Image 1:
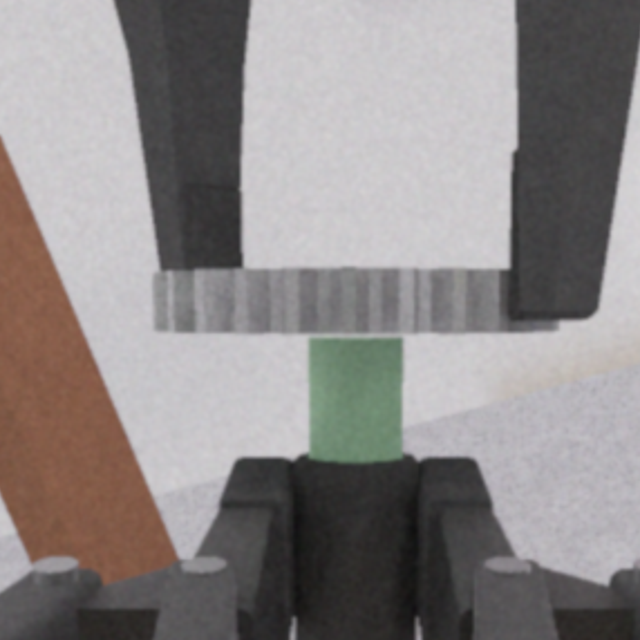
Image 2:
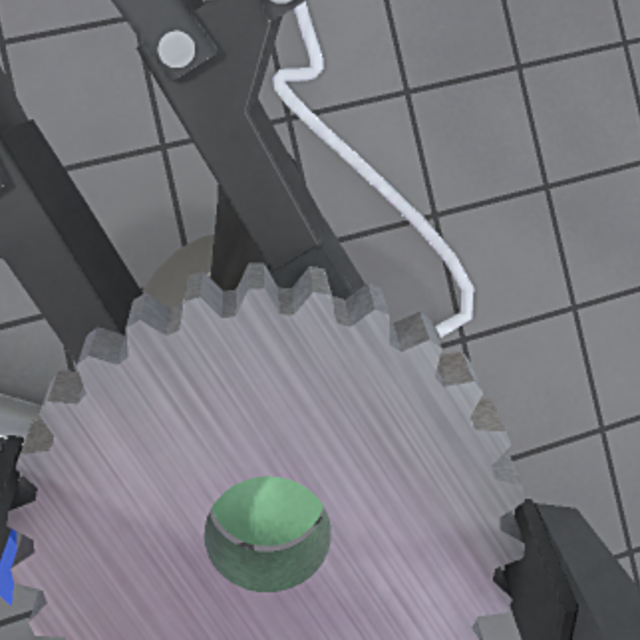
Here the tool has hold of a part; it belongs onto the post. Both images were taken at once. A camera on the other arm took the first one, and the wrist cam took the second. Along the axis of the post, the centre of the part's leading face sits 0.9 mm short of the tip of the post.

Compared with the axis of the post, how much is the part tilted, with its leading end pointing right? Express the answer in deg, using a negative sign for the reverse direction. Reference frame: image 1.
0
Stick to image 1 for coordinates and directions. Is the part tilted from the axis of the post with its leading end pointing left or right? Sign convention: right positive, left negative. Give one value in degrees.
0
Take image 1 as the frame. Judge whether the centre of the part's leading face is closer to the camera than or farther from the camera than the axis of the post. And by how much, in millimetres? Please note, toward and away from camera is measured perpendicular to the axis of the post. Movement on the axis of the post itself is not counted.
closer, 0.1 mm
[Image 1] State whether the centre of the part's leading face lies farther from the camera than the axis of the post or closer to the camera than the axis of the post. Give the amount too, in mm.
closer, 0.1 mm
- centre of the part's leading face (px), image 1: x=356, y=330
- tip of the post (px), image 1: x=355, y=337
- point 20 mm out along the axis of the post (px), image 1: x=355, y=185
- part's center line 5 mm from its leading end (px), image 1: x=356, y=293
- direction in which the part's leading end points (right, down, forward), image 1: [0.00, 0.99, 0.16]
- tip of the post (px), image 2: x=267, y=493
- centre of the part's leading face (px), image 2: x=266, y=496
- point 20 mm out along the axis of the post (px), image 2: x=270, y=604
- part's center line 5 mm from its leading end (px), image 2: x=267, y=521
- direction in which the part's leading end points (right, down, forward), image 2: [-0.02, -0.18, 0.98]
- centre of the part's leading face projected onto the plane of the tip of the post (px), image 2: x=266, y=492
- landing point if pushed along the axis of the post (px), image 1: x=356, y=337
